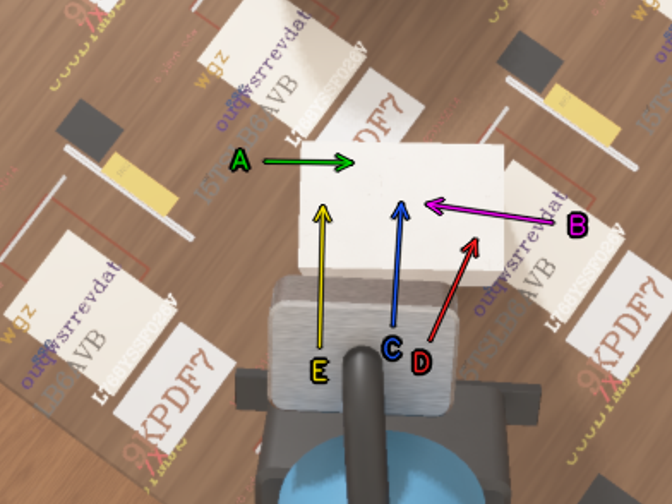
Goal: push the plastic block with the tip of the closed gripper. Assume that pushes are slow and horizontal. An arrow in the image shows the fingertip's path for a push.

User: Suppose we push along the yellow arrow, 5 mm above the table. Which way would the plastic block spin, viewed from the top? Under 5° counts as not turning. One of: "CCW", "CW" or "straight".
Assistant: CW
